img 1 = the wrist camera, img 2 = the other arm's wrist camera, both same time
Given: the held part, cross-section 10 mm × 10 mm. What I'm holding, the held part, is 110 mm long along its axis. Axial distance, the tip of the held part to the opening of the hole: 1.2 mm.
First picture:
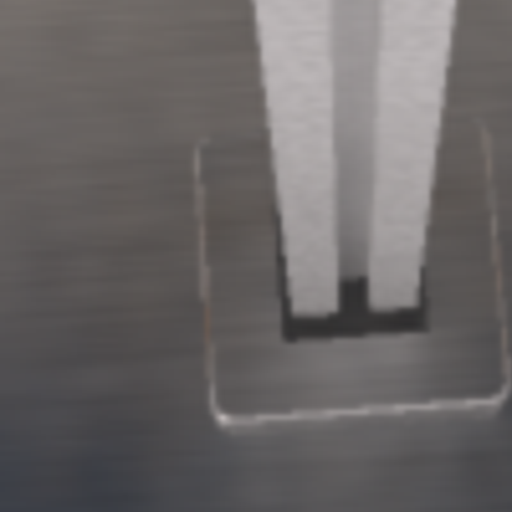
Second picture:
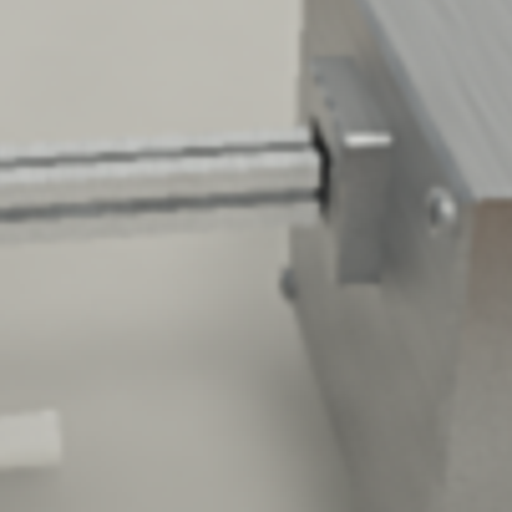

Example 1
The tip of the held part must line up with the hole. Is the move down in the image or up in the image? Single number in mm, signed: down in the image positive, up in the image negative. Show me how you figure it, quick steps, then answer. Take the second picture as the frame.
Tip at (311, 175), hole at (319, 169)
Gap along the axis ≈ 1.2 mm
Pushed straight in, it lands at (319, 174)
Its miss has a component of 5.5 px down in the image
Scale that way ≈ 7.08 px/mm
Offset = 5.5 / 7.08 = 0.8 mm
=> -0.8
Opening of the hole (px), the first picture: (350, 266)
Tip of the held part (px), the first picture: (349, 251)
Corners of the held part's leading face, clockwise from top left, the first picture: (284, 197), (406, 188), (415, 307), (292, 316)
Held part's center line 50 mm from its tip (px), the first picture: (348, 41)
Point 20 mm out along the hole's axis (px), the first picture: (350, 200)
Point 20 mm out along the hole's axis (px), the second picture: (180, 178)
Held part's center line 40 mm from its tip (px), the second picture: (30, 193)
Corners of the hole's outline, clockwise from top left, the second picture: (313, 111), (331, 155), (326, 227), (309, 182)
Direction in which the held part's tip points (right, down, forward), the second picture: [0.99, -0.04, 0.14]
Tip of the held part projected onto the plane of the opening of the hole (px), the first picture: (349, 255)
